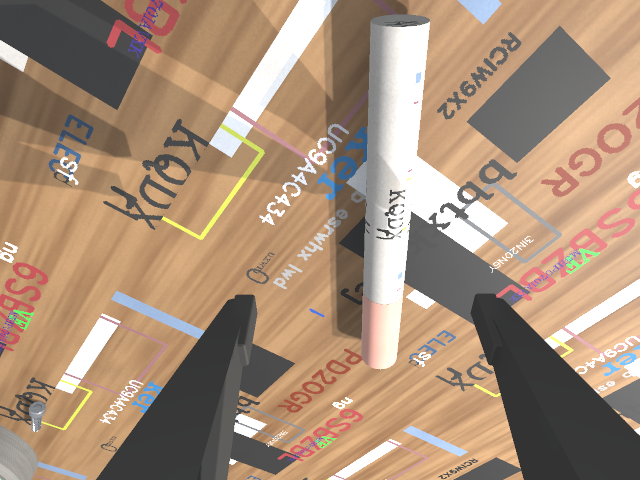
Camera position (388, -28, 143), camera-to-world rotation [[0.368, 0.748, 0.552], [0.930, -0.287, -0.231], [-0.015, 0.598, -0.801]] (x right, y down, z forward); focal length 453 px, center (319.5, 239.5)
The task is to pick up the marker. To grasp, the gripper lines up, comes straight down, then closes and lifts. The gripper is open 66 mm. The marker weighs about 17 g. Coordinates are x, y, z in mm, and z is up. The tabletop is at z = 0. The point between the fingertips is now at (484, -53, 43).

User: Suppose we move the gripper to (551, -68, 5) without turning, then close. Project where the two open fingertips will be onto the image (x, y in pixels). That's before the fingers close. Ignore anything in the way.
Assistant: (302, 350) and (445, 350)

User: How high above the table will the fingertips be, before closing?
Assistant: 5 mm

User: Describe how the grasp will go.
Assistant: It's held firmly, and lifts cleanly.
